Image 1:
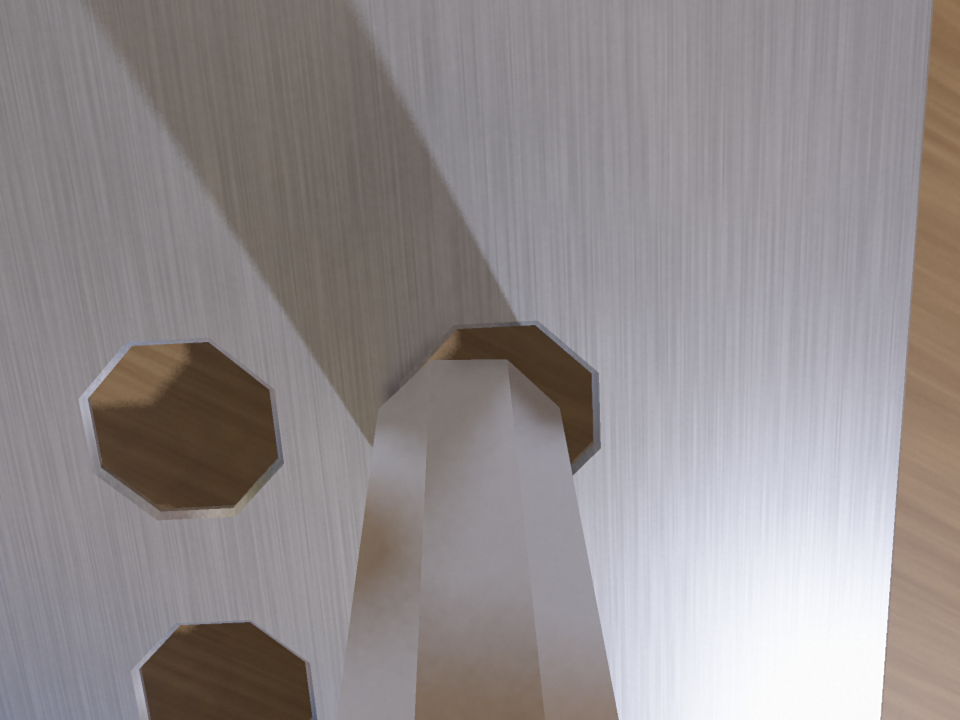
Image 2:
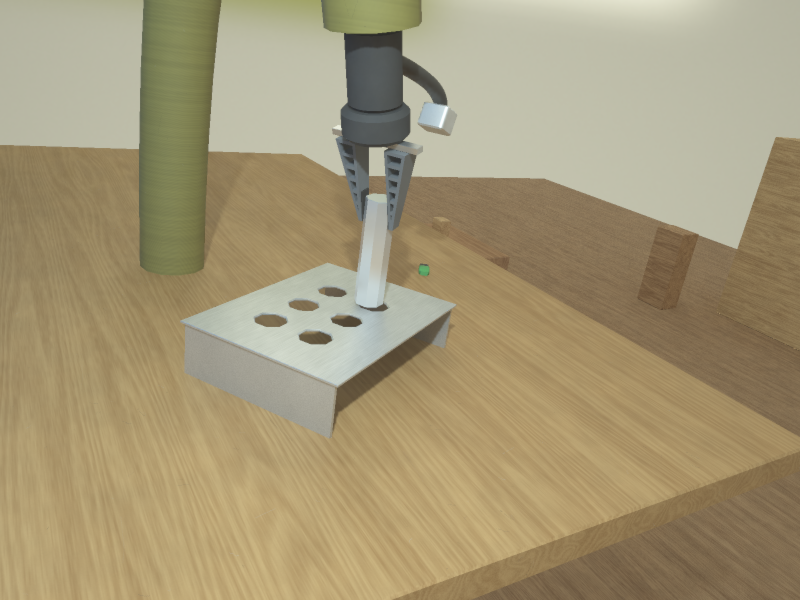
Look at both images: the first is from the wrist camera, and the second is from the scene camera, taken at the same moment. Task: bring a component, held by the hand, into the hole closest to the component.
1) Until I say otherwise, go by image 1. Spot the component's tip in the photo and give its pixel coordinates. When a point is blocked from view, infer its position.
(469, 439)
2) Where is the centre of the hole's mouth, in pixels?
(501, 415)
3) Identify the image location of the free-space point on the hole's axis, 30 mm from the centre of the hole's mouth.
(502, 511)
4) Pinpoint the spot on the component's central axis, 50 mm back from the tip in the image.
(474, 652)
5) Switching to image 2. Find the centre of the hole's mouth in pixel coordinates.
(373, 305)
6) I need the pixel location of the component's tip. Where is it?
(368, 301)
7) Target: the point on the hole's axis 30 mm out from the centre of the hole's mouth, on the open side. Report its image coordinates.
(377, 276)
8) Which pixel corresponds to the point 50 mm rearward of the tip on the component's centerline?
(374, 254)
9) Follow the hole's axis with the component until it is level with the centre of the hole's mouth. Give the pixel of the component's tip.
(368, 304)
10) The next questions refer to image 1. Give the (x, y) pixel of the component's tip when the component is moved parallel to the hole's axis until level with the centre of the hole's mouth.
(469, 432)
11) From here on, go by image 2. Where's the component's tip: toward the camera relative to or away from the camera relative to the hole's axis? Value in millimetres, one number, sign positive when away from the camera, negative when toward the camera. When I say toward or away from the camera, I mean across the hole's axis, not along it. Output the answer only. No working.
0.2
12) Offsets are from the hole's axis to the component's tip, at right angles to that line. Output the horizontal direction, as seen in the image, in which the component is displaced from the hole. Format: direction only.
left
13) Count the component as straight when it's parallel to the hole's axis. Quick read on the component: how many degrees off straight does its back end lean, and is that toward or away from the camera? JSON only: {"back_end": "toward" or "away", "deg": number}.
{"back_end": "toward", "deg": 4}
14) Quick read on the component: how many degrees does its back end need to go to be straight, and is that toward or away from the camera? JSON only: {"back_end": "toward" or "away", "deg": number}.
{"back_end": "away", "deg": 4}
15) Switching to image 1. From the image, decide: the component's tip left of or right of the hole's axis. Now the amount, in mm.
left, 4.7 mm
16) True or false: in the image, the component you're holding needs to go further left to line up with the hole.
False
